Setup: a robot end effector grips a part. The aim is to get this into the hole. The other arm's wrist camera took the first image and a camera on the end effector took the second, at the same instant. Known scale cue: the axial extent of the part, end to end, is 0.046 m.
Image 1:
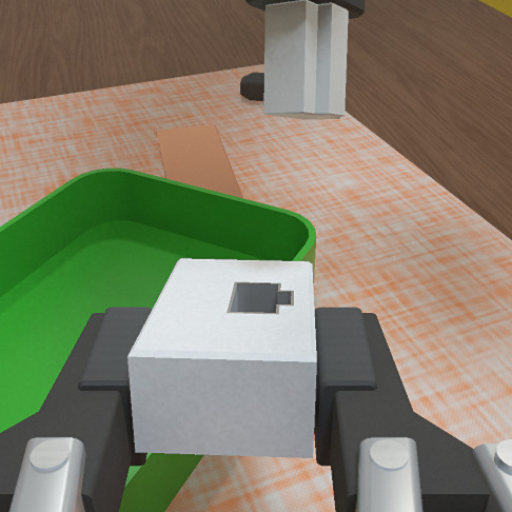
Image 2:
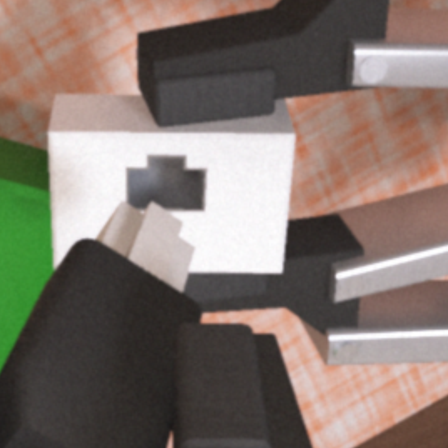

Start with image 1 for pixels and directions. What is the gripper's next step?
Tilt the part's back end 11.1° towards the camera, pivoting on its leading end. Twist it 30.6° counterclockwise, as seen from its back end. Shift the part 7.1 mm left and 3.0 mm towards the camera. Then guide it straight in.
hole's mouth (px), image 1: (255, 297)
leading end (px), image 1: (303, 117)
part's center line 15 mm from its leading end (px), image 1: (306, 10)
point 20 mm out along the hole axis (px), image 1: (255, 174)
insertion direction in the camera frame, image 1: [-0.01, 0.93, 0.37]
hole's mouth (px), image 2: (165, 189)
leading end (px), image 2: (146, 240)
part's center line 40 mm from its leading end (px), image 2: (69, 436)
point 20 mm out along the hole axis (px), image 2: (168, 254)
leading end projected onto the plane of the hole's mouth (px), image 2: (146, 149)
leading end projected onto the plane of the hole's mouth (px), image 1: (299, 291)
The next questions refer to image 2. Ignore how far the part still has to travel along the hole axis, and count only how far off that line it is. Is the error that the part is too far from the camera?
No
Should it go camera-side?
No.
